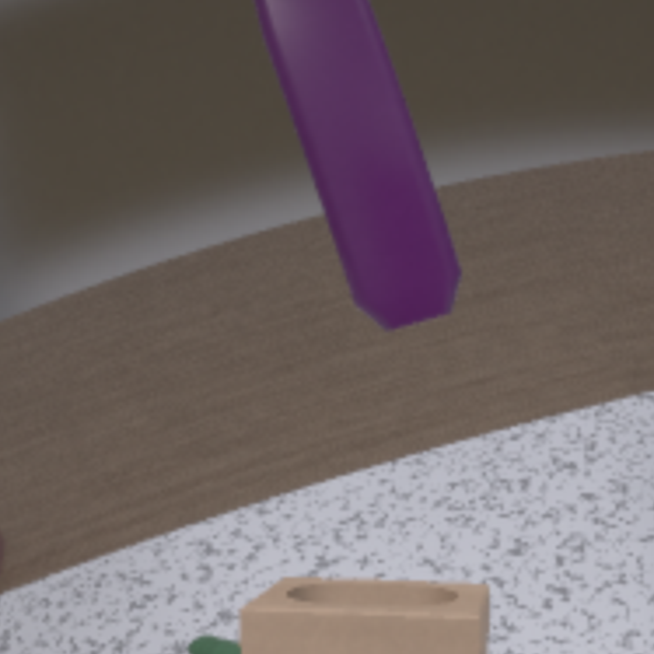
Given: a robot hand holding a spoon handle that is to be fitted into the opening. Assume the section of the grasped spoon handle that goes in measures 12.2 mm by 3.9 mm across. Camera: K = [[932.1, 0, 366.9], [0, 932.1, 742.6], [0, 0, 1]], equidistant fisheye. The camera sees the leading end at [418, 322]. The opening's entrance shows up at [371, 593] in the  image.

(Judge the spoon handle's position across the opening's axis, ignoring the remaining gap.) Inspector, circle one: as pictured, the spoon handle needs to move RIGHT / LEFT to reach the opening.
Left
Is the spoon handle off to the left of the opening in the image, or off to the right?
It's off to the right.
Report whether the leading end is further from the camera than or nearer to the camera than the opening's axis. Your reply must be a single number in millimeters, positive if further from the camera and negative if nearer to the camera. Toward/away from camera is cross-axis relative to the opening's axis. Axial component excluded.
-0.8
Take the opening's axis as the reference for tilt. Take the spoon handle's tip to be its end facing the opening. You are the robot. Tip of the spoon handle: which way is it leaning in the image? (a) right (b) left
a
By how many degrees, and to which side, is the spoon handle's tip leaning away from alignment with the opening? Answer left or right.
17 degrees, right
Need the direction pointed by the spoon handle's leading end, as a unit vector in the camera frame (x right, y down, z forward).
[0.30, 0.87, 0.40]
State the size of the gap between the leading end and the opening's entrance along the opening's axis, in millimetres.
30.8
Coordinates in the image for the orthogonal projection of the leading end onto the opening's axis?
[371, 323]
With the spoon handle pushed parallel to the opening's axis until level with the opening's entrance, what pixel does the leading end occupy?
[417, 595]
